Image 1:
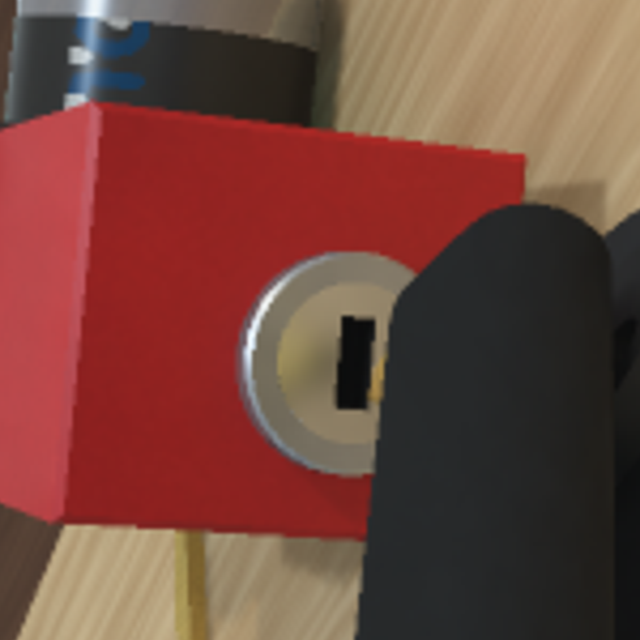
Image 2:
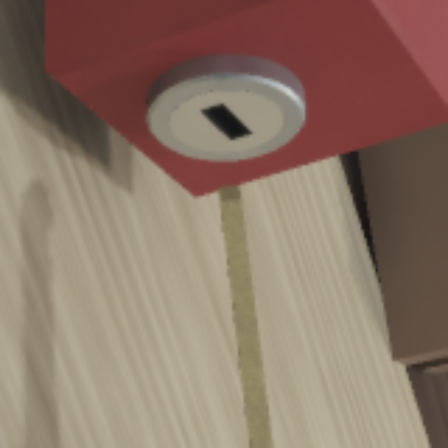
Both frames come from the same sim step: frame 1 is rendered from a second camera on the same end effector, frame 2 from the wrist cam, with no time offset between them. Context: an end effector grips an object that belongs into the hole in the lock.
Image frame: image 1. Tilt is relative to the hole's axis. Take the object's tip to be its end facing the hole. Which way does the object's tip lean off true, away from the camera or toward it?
Away

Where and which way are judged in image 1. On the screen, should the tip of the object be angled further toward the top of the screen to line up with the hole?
Yes

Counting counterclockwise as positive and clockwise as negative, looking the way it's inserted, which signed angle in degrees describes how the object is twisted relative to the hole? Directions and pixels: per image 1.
-26.4°

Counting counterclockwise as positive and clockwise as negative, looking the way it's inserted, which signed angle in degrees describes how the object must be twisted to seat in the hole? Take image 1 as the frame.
26.4°

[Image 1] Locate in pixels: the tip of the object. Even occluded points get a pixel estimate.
(392, 368)

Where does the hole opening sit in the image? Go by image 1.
(355, 363)

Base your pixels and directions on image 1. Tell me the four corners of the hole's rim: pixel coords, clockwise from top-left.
(341, 315), (376, 318), (368, 410), (333, 408)

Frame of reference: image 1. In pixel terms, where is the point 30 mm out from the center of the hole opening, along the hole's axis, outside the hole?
(497, 374)

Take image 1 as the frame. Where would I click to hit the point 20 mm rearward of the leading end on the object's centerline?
(474, 366)

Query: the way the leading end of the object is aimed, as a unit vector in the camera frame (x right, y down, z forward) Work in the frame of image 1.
[-0.33, 0.05, 0.94]

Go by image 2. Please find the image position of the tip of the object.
(229, 190)

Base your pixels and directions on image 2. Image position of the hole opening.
(226, 122)

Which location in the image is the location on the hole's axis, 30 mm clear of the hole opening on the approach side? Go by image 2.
(239, 373)

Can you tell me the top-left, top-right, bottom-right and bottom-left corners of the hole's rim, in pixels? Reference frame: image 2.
(199, 110), (222, 102), (252, 133), (230, 140)

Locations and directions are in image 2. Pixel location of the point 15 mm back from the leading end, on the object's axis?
(244, 316)

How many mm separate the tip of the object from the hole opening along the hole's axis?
8.7 mm

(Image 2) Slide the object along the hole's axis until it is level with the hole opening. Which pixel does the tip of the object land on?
(225, 121)

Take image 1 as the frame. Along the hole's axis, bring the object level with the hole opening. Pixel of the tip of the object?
(355, 365)
